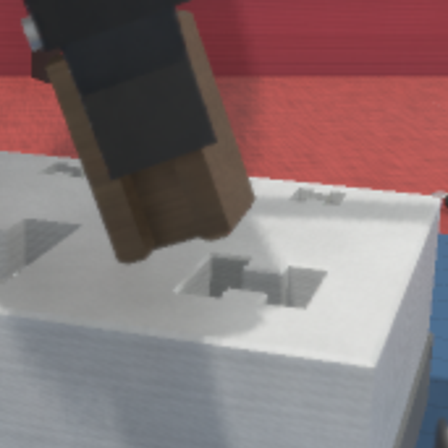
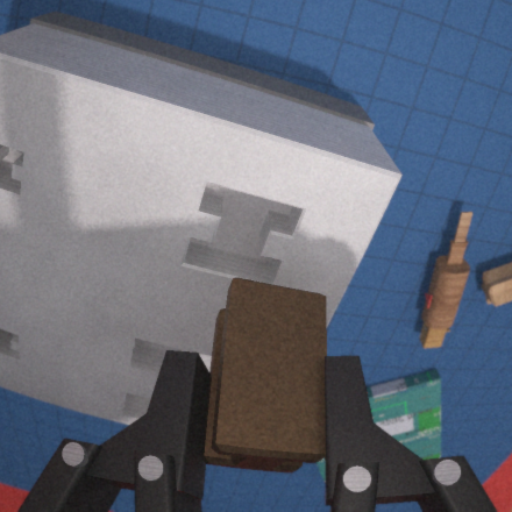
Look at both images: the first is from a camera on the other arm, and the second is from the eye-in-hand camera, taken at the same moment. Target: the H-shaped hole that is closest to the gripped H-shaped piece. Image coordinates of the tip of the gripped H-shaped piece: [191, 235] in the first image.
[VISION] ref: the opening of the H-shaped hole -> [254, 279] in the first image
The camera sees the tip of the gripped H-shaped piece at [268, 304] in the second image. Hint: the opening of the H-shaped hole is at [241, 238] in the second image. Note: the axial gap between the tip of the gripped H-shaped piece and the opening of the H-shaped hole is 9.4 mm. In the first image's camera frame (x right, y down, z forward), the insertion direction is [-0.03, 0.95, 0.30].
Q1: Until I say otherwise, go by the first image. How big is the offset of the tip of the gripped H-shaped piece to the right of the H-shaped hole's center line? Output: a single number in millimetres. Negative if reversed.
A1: -11.2

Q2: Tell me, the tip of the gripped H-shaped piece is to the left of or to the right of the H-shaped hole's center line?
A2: Left

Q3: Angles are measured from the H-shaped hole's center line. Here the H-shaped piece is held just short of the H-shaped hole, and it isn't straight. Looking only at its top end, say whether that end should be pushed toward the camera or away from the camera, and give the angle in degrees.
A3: Toward the camera, 5°

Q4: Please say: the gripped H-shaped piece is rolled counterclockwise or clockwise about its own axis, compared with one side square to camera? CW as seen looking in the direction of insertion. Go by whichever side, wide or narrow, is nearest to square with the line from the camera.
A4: Clockwise

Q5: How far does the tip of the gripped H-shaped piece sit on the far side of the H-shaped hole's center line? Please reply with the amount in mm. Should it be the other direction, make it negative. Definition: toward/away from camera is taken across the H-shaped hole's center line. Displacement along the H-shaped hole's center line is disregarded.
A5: -6.3

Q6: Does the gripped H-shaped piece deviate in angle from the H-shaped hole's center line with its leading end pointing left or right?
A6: Right

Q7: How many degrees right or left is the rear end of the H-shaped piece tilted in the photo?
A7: 21° left.

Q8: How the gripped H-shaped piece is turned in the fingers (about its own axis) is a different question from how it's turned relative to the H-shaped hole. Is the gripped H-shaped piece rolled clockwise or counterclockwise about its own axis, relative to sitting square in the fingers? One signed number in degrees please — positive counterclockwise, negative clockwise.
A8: -20
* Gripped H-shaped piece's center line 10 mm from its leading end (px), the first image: [171, 180]
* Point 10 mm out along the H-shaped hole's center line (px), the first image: [257, 224]
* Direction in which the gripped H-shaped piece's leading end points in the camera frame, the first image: [0.33, 0.92, 0.19]
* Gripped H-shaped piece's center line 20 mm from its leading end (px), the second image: [263, 389]
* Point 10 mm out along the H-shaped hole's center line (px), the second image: [240, 264]
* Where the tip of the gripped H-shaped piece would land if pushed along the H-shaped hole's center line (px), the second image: [266, 278]
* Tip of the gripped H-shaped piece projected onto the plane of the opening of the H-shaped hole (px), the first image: [189, 288]
